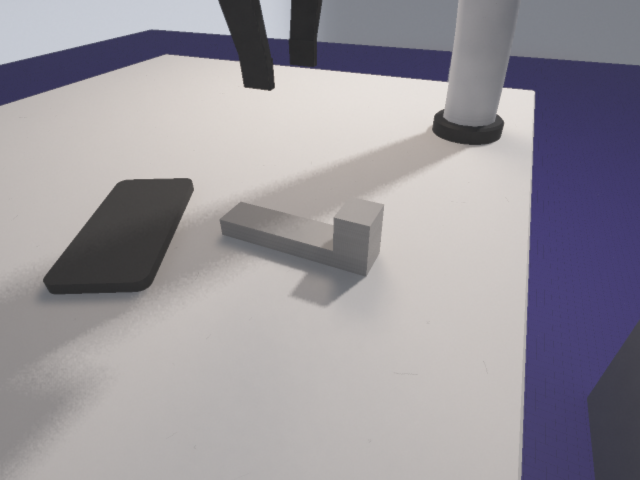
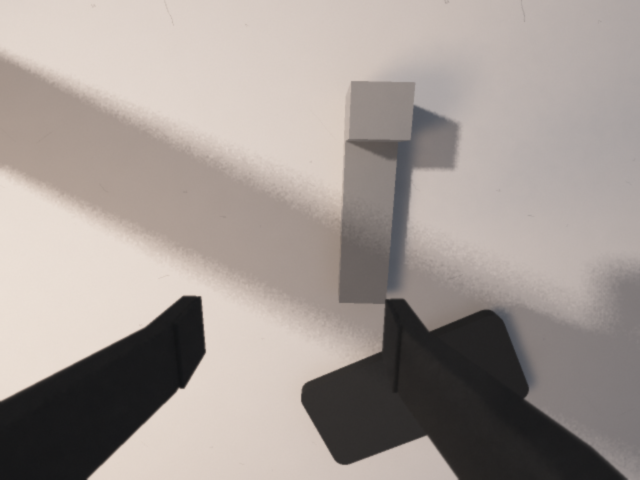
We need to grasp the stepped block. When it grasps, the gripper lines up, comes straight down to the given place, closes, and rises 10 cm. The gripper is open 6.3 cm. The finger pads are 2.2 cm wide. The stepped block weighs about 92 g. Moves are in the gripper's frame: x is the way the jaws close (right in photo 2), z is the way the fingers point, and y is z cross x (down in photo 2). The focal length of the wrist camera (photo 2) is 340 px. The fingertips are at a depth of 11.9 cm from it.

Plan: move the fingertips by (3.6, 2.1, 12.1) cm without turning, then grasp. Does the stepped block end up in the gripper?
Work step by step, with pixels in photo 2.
Open fingertips: (315, 269) and (404, 271)
Their height above the table: 0.6 cm
Way in: clear.
The fingers overlap it by 1.0 cm from their tips.
Width at the pads: 3.2 cm
Once gripped, the pads press on it head-on.
Weight: about 92 g
Center of mass: (369, 181), 6.3 cm horizontally from the middle of where it's gripped
The pads can hold that.
Answer: Yes.

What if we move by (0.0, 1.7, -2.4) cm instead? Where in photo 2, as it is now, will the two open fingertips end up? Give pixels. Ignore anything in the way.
(180, 415) and (393, 419)

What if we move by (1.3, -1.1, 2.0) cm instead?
(252, 275) and (410, 278)

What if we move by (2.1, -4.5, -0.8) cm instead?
(253, 200) and (467, 203)

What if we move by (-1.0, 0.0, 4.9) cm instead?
(218, 276) and (346, 277)

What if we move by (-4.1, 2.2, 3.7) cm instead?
(148, 327) and (281, 329)

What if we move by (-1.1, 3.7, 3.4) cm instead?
(211, 360) and (344, 362)

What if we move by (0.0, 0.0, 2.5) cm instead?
(224, 296) and (373, 298)

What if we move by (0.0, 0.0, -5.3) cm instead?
(113, 453) and (428, 459)
